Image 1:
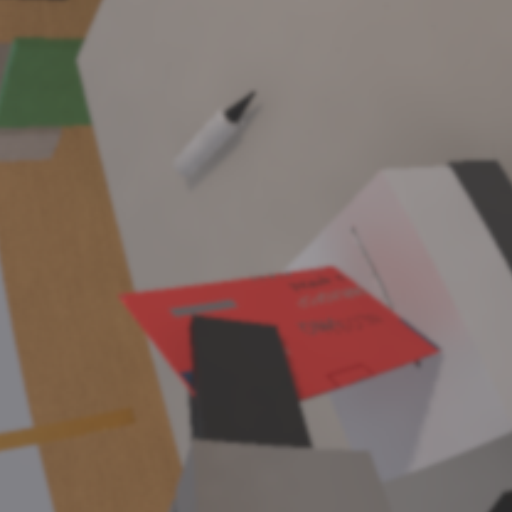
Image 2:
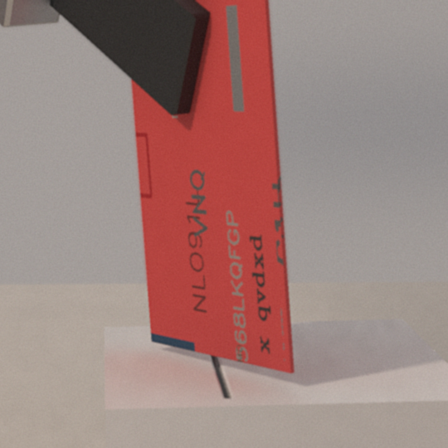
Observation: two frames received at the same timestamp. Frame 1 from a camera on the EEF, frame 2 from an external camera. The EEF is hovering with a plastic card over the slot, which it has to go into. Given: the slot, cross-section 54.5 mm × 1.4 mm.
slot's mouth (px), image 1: (385, 295)
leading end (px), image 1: (384, 305)
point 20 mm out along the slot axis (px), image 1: (344, 305)
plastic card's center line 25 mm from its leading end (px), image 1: (333, 317)
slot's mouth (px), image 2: (219, 371)
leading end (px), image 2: (218, 356)
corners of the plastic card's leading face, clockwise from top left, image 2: (154, 342), (157, 342), (290, 372), (286, 372)
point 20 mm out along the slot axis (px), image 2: (217, 279)
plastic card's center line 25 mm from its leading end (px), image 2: (210, 242)
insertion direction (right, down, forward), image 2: [0.03, 0.99, 0.11]
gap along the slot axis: 2.6 mm
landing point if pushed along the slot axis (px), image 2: (218, 368)
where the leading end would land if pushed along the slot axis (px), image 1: (389, 304)

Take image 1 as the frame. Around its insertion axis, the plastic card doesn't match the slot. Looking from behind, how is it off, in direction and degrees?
Counter-clockwise by 30°

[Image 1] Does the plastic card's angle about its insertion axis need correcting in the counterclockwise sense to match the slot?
No.

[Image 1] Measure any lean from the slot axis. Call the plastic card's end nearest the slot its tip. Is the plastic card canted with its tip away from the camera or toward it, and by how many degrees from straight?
Tip away from the camera, 3°

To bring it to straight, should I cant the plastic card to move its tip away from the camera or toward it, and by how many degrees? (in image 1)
Tip toward the camera, 3°

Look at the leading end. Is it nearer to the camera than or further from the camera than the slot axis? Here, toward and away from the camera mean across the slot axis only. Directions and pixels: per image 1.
nearer

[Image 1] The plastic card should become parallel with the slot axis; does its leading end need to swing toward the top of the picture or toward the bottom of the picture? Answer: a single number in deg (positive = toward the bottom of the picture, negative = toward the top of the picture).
-1

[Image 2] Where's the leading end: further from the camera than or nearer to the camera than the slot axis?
further

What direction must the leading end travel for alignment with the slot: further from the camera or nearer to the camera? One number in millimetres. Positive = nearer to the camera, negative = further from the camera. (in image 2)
3.5
